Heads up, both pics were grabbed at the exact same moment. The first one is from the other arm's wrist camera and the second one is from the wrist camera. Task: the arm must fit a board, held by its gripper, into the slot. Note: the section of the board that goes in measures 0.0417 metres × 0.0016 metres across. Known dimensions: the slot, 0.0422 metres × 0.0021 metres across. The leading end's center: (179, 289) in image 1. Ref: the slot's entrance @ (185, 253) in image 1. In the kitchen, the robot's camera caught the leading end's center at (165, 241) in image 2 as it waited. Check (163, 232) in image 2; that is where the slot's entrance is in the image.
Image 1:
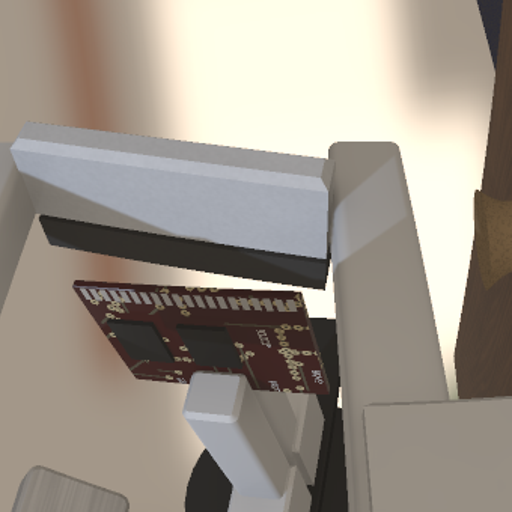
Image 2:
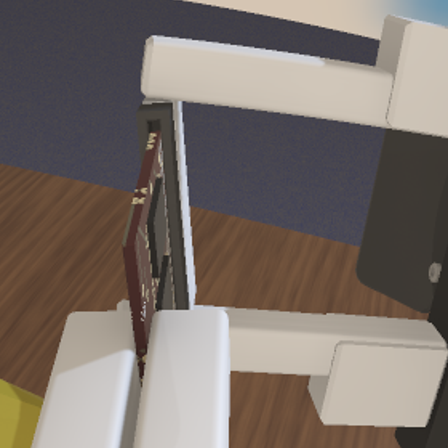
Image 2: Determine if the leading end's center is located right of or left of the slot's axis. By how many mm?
right, 1 mm
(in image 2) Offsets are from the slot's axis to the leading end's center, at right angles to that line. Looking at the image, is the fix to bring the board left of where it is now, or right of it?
The fix is to bring it left.
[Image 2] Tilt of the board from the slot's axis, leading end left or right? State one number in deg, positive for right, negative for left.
-3
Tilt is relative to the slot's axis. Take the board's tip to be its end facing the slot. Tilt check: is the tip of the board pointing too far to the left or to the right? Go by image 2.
left
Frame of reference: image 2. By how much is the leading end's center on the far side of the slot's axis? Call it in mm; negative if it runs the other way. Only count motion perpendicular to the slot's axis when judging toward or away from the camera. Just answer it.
-2
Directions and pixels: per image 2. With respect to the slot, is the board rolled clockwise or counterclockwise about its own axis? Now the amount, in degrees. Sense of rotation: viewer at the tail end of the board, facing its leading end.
clockwise, 2°
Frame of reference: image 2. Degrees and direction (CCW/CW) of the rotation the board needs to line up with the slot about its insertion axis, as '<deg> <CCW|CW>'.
2 CCW
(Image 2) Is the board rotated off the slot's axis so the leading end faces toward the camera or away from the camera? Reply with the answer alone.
toward
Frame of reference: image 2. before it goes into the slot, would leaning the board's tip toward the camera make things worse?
yes
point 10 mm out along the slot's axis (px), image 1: (192, 287)
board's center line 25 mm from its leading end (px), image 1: (217, 361)
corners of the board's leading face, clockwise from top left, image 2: (151, 132), (160, 131), (177, 334), (169, 334)
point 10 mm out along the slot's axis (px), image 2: (157, 253)
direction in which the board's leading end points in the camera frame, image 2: [-0.01, -0.60, 0.80]
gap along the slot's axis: 9 mm
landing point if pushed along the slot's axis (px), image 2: (169, 223)
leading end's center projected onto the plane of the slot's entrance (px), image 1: (172, 258)
